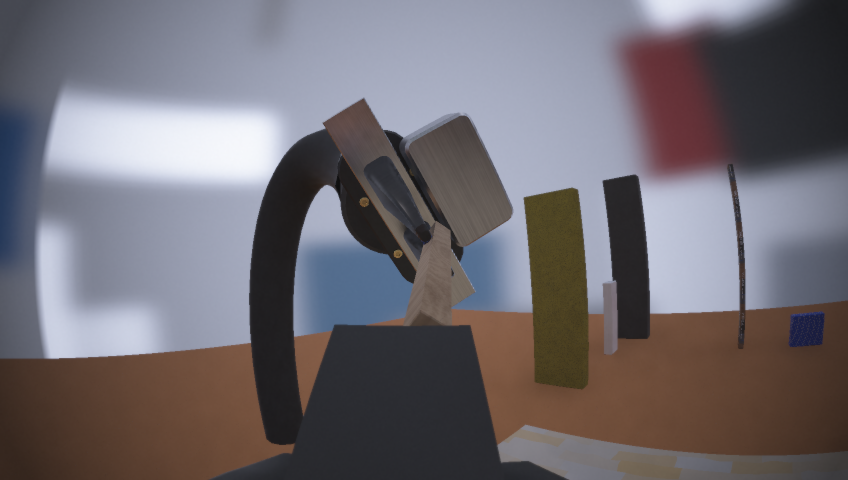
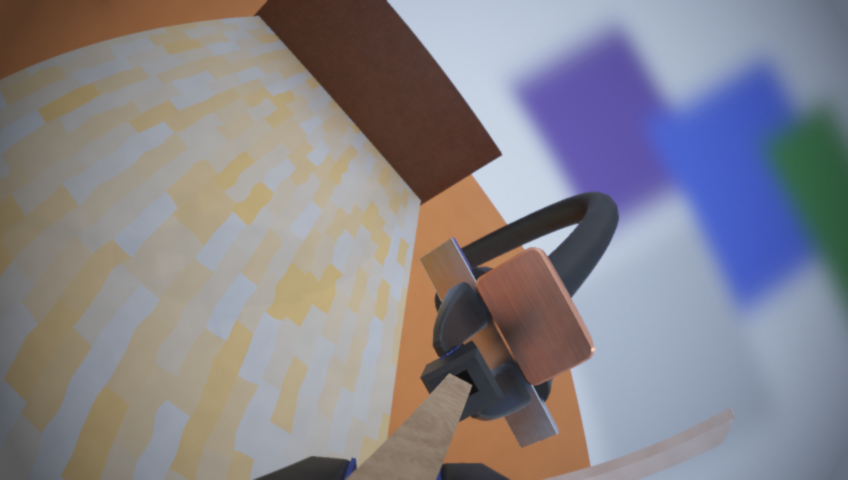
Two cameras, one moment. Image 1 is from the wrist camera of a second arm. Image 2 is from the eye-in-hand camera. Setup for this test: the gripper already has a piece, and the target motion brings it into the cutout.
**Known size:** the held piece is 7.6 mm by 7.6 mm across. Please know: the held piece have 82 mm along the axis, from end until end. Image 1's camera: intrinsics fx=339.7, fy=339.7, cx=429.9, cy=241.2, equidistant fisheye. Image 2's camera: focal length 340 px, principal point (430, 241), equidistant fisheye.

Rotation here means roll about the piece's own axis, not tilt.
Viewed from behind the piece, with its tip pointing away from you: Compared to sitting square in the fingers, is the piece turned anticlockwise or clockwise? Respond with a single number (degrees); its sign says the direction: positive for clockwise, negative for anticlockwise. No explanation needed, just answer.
+28
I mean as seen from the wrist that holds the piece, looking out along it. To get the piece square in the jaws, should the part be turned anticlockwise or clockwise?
anticlockwise
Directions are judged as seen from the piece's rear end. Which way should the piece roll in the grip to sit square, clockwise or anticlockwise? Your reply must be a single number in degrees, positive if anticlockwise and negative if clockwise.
+28
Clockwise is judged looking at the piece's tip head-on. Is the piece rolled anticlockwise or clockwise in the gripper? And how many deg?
28 deg anticlockwise
